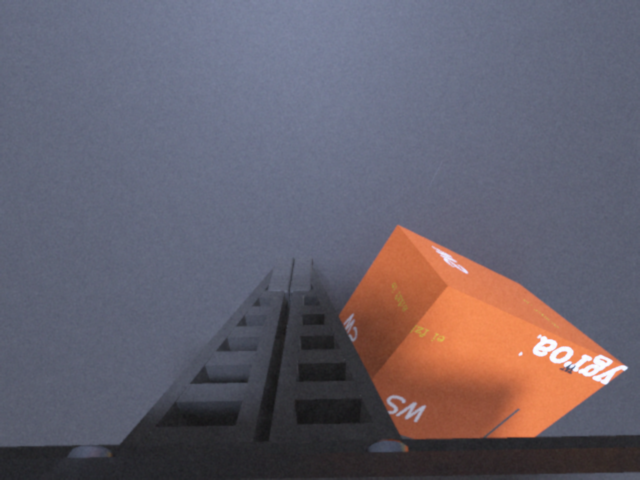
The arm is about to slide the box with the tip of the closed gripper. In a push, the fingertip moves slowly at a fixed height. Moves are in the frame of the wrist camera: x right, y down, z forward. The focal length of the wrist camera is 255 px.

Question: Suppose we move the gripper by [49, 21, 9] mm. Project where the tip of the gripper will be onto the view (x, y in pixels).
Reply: [416, 317]

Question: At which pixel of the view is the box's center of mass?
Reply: [445, 339]

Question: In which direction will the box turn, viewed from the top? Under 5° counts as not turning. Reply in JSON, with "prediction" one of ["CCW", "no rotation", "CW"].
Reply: {"prediction": "no rotation"}

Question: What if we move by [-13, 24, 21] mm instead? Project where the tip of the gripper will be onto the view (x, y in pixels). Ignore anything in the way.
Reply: [272, 315]

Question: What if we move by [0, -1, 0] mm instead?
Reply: [295, 266]
